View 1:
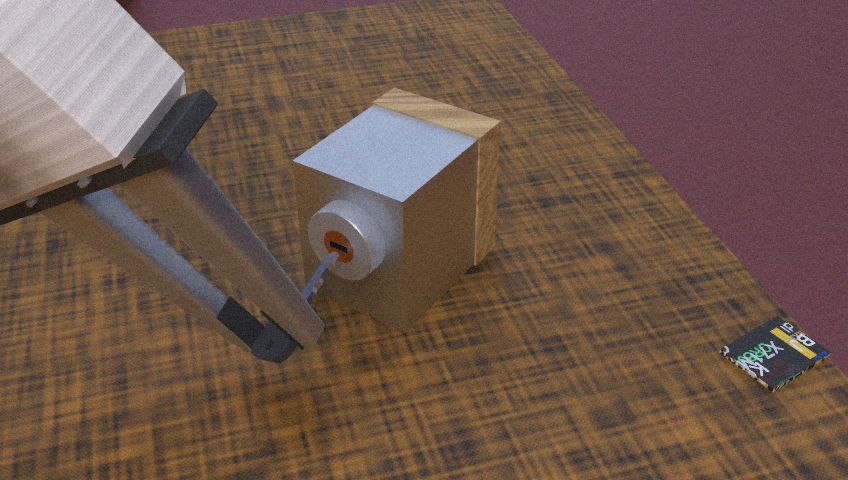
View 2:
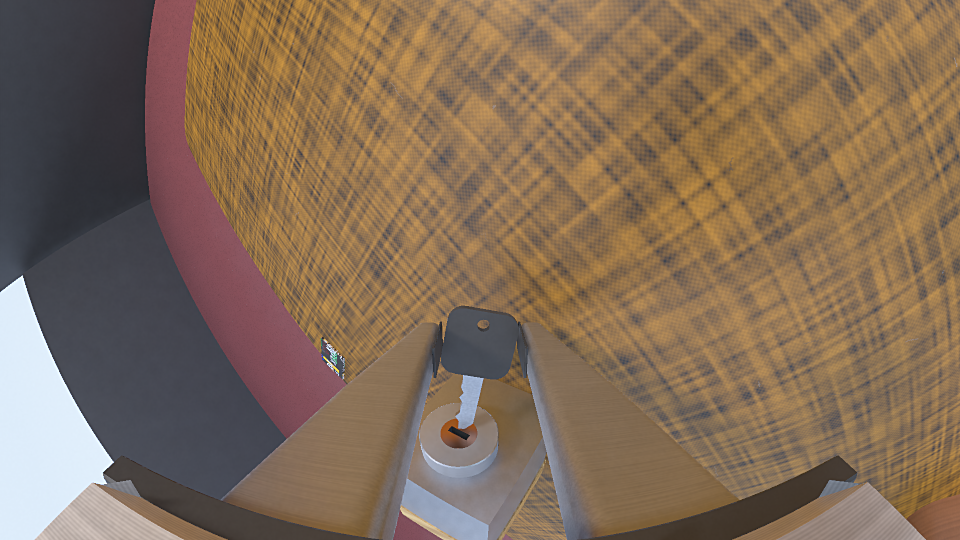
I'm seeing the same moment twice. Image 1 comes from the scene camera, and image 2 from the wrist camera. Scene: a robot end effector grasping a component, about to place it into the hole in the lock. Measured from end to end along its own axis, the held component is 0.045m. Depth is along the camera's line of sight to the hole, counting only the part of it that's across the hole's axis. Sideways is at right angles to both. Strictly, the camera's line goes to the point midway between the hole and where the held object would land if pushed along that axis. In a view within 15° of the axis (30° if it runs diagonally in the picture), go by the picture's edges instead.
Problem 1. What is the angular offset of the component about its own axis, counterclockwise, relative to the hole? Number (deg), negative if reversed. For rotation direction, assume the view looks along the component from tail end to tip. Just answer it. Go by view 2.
31
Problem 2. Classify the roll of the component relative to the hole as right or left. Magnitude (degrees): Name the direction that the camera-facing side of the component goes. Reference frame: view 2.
right, 31 degrees
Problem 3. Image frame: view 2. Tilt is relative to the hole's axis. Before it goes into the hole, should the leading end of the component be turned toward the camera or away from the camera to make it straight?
away
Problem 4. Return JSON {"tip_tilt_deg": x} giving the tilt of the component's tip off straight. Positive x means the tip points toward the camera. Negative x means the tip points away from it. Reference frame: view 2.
{"tip_tilt_deg": 20}
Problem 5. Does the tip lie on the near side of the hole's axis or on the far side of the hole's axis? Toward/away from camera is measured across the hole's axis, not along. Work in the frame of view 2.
far side
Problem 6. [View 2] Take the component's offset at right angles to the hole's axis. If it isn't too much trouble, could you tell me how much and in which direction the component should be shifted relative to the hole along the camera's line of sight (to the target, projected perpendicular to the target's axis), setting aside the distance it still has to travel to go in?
1 mm toward the camera
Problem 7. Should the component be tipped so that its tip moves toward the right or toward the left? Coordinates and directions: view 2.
Its tip should move toward the right.
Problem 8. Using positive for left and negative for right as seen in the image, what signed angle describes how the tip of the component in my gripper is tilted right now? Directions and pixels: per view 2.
13°
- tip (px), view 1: x=336, y=253
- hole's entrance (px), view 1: x=338, y=246
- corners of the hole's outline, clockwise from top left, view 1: x=329, y=240, x=347, y=247, x=347, y=253, x=330, y=245
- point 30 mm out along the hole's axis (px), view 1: x=283, y=292
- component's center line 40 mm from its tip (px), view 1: x=273, y=346
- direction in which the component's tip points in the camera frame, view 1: [0.49, -0.78, 0.38]
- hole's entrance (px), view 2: x=458, y=433
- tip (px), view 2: x=461, y=427
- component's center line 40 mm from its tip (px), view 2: x=483, y=325
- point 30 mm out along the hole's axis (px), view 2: x=454, y=380
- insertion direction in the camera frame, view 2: [0.00, 0.85, 0.52]
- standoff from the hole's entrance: 2 mm
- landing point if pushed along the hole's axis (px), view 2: x=461, y=429
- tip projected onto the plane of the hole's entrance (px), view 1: x=339, y=250
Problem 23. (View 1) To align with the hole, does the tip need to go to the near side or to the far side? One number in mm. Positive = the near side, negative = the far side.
1
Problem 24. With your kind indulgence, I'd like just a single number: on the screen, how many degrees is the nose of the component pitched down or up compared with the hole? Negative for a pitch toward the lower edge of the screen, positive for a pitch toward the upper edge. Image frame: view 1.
+16°
